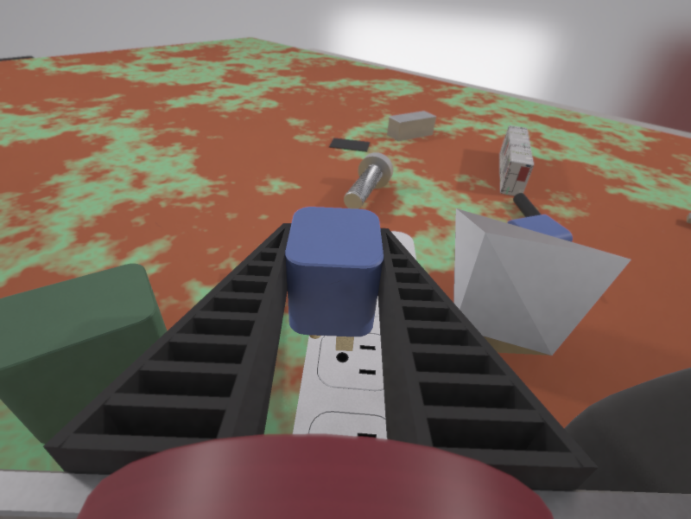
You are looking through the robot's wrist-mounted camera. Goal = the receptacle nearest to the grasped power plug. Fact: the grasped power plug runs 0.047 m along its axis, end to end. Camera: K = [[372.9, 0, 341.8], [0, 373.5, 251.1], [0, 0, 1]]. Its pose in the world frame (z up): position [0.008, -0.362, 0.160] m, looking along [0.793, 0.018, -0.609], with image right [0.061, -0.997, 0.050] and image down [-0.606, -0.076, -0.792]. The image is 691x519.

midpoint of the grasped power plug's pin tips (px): (330, 335)
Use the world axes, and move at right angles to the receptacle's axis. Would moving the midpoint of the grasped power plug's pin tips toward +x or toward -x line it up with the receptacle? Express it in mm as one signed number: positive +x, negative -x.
9
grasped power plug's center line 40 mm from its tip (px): (334, 252)
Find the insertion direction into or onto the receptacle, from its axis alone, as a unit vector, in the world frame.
[0.00, 0.00, -1.00]
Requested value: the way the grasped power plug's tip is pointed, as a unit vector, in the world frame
[0.00, 0.00, -1.00]
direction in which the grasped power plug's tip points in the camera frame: [-0.05, 0.79, 0.61]
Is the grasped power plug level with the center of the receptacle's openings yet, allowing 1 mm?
no
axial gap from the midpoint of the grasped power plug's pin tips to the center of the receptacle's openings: 24 mm
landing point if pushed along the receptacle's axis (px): (328, 373)
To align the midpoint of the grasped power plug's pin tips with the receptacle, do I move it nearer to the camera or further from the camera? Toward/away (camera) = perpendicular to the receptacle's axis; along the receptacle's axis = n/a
further
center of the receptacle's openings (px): (355, 358)
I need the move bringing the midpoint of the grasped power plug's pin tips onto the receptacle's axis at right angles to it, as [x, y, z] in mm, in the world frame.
[8.6, -11.0, 0.0]
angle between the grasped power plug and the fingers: 88.9°
